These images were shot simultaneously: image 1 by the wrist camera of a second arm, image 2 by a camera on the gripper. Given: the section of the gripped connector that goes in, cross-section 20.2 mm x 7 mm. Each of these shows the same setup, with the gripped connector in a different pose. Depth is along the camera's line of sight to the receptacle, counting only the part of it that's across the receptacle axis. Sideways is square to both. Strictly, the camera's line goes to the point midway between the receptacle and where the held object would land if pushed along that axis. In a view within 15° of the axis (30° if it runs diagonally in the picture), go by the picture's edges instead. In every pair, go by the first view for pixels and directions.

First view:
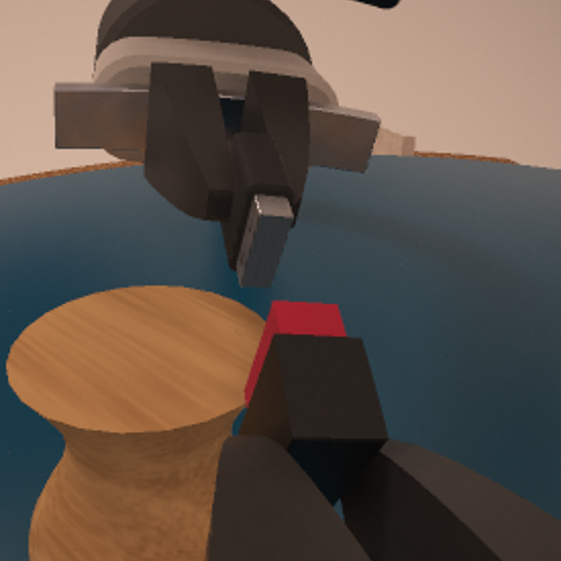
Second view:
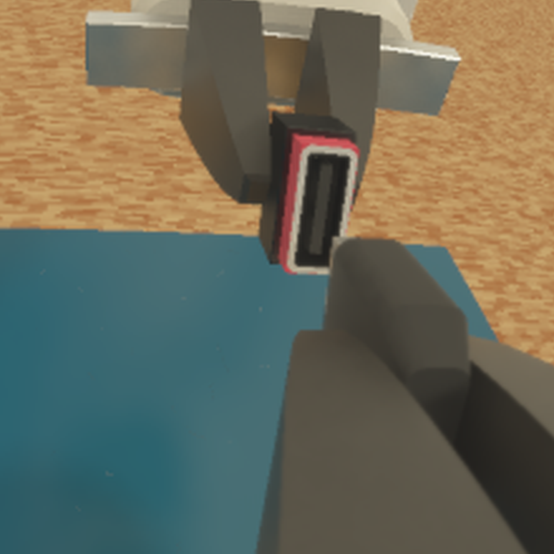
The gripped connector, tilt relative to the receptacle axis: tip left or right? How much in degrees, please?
0.0 degrees

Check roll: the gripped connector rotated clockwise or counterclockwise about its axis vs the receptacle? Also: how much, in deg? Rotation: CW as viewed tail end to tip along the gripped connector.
counterclockwise, 1.6 degrees

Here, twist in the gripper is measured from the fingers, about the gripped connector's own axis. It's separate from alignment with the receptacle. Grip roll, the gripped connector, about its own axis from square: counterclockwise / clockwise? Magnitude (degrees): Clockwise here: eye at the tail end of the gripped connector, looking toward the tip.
0.0 degrees

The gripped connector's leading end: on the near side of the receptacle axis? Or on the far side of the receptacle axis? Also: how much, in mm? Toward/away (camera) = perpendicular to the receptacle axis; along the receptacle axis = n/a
far side, 5.2 mm
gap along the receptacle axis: 28.5 mm

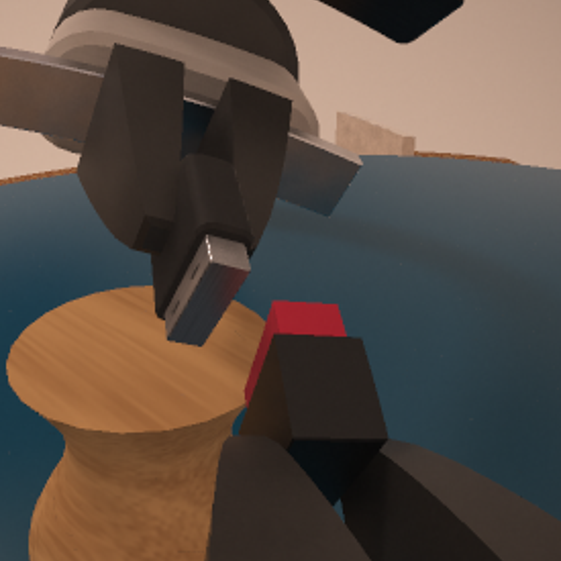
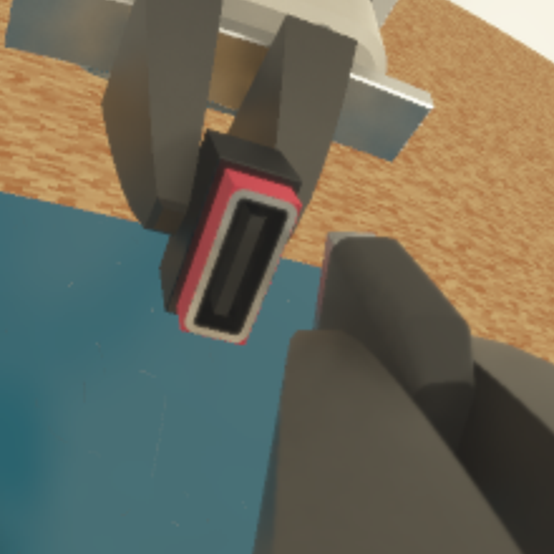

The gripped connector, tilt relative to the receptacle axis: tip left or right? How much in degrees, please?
right, 0.9 degrees

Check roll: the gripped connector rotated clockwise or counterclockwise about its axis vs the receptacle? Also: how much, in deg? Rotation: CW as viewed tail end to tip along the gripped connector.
counterclockwise, 15.4 degrees

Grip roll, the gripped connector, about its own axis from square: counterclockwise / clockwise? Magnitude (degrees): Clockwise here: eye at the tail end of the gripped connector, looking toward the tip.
counterclockwise, 0.1 degrees

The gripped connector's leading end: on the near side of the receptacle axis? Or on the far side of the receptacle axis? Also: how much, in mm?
near side, 6.1 mm
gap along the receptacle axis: 6.6 mm

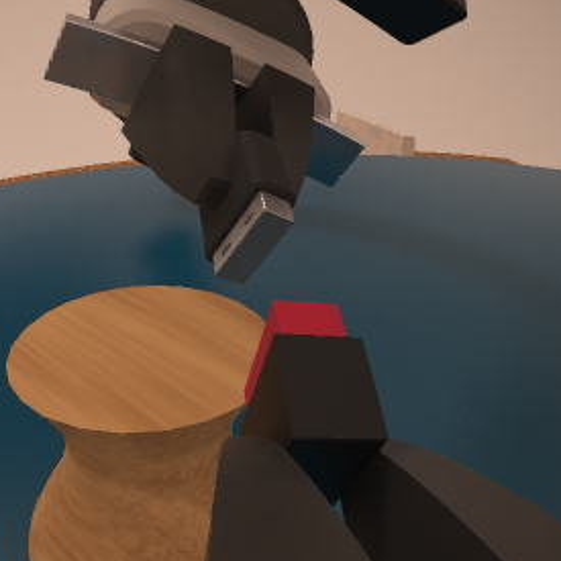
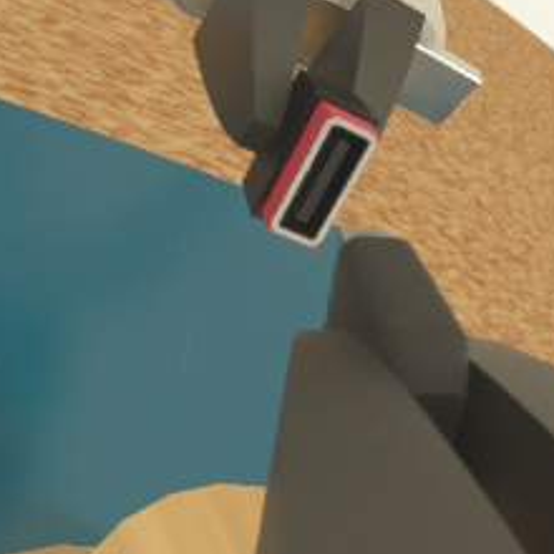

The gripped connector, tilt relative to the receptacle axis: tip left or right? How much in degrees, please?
left, 0.9 degrees

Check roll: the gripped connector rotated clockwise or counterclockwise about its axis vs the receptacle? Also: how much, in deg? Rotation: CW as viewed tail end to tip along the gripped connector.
counterclockwise, 21.1 degrees

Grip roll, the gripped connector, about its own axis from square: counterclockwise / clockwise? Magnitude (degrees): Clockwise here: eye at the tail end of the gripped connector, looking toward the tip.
0.0 degrees

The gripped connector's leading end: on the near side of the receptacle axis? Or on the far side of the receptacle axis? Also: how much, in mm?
far side, 4.2 mm
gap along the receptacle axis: 29.1 mm

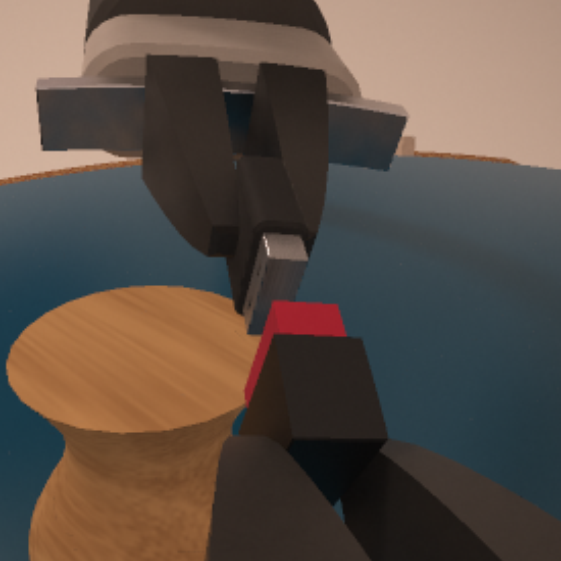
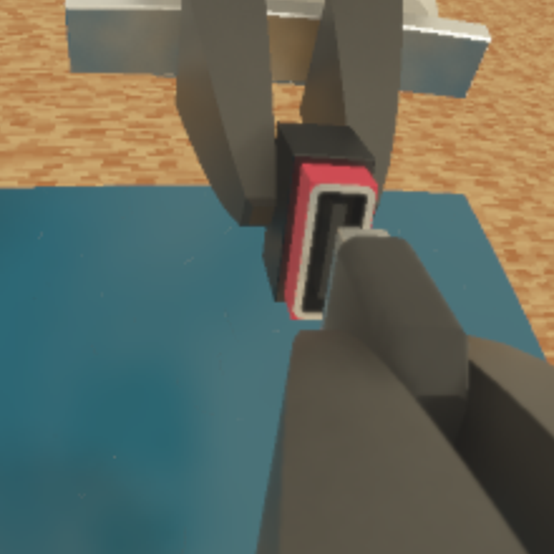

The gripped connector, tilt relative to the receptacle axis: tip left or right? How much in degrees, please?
0.0 degrees

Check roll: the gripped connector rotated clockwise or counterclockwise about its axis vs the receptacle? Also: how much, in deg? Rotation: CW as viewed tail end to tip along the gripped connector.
0.0 degrees

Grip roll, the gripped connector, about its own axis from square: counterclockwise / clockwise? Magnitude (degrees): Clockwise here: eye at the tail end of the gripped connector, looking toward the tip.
0.0 degrees

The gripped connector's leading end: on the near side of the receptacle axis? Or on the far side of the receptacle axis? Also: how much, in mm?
0.0 mm
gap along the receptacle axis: 11.2 mm

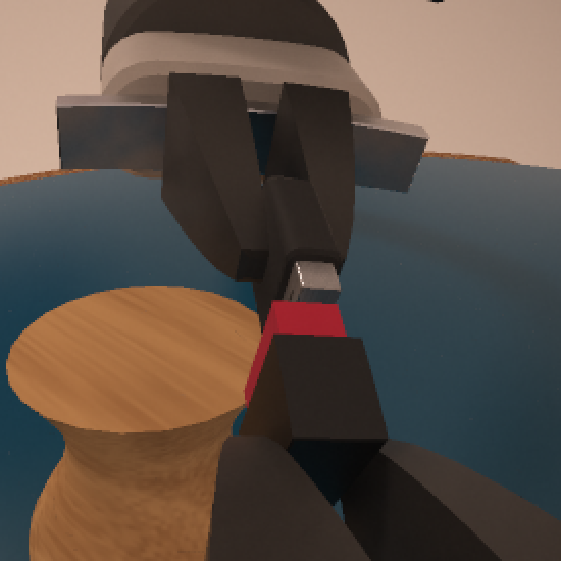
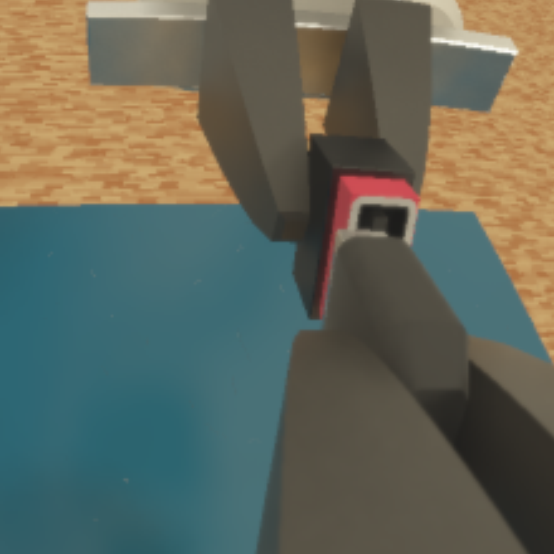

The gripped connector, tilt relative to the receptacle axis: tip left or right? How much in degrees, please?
0.0 degrees

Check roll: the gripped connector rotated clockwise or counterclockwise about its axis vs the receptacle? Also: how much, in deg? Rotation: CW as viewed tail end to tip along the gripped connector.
0.0 degrees

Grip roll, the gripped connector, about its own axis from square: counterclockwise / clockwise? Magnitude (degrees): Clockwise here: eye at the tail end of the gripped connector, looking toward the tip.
0.0 degrees

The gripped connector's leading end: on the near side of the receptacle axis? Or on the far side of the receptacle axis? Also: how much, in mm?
far side, 2.9 mm
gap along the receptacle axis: 6.0 mm

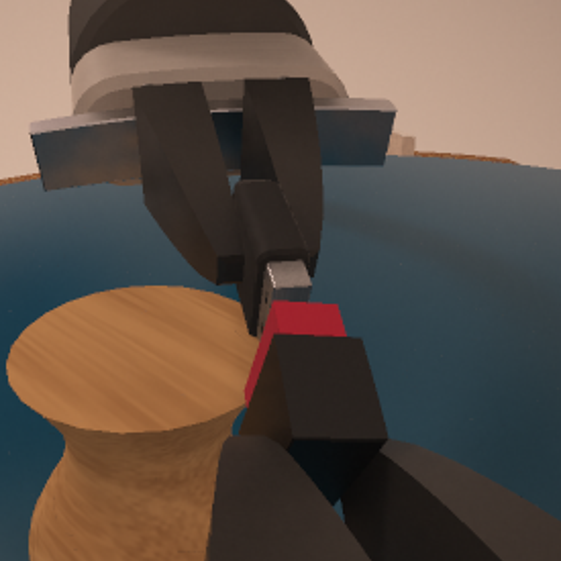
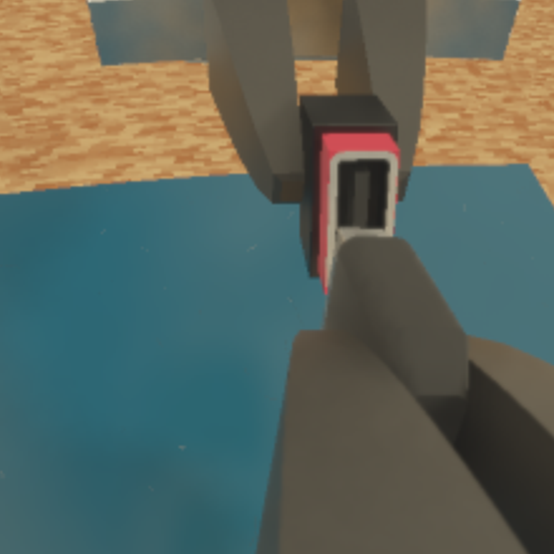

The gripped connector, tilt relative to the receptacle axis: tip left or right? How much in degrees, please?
right, 3.7 degrees

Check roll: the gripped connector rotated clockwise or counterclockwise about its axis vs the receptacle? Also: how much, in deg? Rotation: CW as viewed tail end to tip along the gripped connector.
clockwise, 6.5 degrees

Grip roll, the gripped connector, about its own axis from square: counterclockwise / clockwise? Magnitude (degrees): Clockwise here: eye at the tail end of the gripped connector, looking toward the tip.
0.0 degrees

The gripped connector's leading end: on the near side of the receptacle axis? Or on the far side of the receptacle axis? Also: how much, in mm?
far side, 6.1 mm
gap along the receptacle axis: 10.3 mm
